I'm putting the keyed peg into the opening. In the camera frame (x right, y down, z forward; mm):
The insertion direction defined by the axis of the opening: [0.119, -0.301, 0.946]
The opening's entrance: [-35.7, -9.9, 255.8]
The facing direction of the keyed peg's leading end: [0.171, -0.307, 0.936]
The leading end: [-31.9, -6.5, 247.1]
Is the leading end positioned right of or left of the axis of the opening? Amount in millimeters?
Right, 5 mm
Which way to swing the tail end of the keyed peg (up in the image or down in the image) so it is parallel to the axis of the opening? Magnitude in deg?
Up, 1°
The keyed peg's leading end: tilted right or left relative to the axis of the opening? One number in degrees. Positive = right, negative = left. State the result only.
3
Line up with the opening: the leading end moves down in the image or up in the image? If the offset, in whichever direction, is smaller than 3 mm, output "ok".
ok
